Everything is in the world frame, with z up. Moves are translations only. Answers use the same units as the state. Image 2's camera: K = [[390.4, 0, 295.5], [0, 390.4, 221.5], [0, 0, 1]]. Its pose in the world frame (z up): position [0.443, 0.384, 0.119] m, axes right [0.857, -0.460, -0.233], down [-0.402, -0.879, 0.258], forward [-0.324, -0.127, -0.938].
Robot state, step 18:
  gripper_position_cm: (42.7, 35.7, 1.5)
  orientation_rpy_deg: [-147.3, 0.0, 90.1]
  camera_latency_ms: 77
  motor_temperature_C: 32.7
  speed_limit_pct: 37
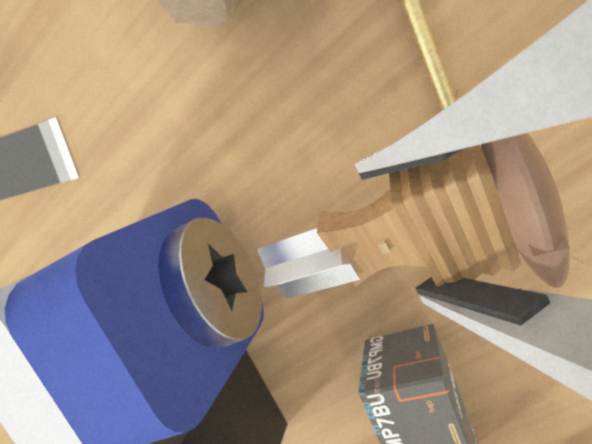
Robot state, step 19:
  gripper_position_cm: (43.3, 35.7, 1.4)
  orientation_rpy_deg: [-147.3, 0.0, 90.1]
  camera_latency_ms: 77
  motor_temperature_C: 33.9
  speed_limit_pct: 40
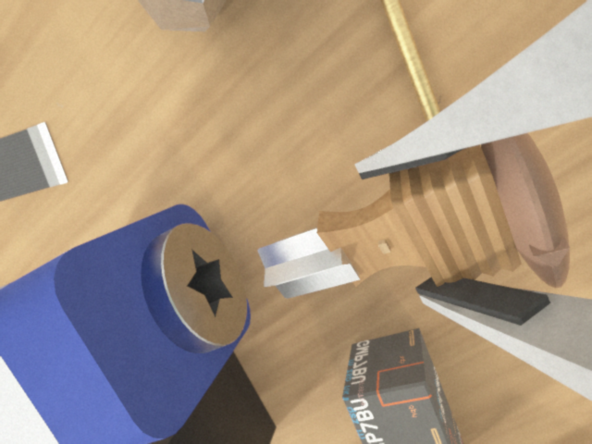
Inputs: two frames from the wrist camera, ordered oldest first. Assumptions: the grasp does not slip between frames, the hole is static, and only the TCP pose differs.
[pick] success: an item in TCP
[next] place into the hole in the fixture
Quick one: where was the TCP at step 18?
(42.7, 35.7, 1.5)

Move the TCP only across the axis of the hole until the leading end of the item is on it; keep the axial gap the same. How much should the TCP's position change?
(0.0, 0.5, 0.0)

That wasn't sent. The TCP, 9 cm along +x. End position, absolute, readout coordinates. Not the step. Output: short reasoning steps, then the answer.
Now at (43.3, 35.7, 1.4)
Move by (9.0, 0.0, 0.0)
x: 43.3 + 9.0 = 52.3
y: 35.7 + 0.0 = 35.7
z: 1.4 + 0.0 = 1.4
=> (52.3, 35.7, 1.4)
